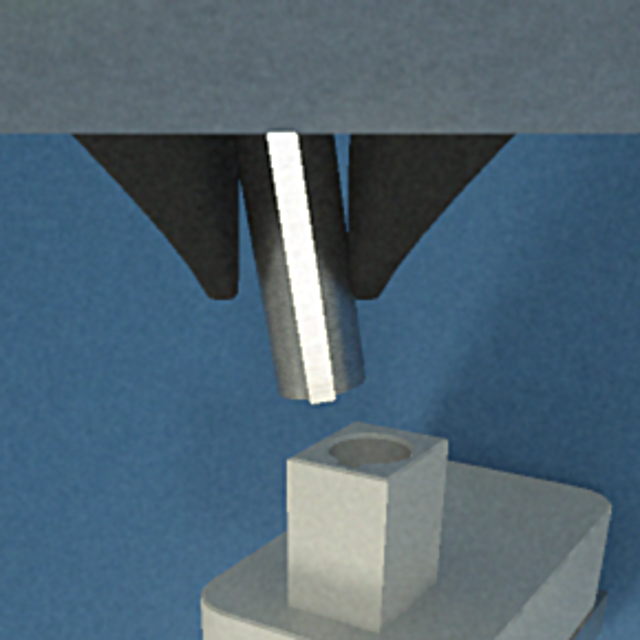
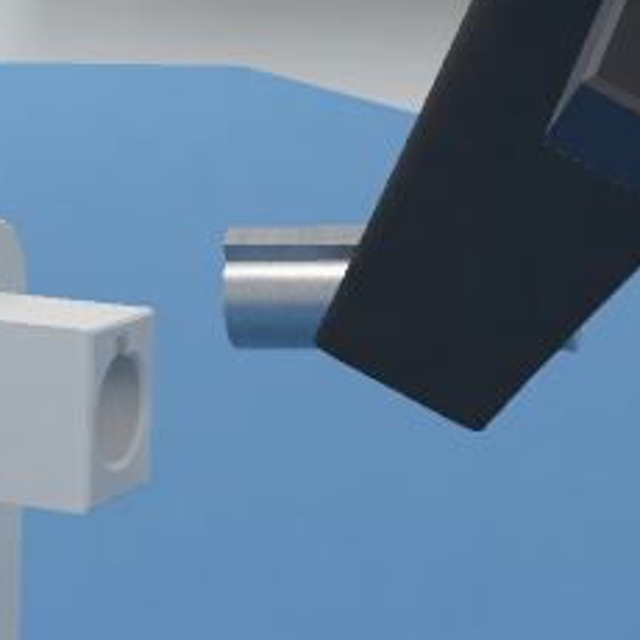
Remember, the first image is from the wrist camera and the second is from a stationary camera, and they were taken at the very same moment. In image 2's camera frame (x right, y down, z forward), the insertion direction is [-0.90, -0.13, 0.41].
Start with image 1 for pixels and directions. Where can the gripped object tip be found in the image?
(321, 384)
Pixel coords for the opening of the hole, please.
(370, 447)
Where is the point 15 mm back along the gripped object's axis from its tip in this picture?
(301, 253)
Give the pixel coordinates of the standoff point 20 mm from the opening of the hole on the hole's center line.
(376, 294)
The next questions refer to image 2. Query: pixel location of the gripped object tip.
(237, 293)
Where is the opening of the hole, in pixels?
(122, 409)
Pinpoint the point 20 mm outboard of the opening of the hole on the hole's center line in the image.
(310, 433)
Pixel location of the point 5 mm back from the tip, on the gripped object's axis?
(287, 293)
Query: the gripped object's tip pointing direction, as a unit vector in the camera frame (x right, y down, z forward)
[-0.96, -0.02, 0.29]
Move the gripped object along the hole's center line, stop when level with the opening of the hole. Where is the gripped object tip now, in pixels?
(127, 282)
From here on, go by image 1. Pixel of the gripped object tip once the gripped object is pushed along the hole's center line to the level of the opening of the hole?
(320, 477)
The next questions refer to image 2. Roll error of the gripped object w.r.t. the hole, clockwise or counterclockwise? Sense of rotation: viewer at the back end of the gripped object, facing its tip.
counterclockwise
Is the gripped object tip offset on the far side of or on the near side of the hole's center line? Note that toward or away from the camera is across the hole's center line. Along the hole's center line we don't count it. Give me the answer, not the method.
near side
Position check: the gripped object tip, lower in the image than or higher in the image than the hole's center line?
higher
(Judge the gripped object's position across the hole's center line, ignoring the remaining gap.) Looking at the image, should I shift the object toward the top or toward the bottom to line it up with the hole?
Shift it toward the bottom of the image.
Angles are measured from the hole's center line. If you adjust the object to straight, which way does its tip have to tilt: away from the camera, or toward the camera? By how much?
Away from the camera, 7.5 degrees
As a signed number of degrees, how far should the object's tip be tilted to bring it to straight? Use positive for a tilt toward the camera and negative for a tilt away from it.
-7.5°
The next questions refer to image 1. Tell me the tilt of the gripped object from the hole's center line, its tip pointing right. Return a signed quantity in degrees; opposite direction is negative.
9.5
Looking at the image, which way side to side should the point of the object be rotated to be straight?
Left
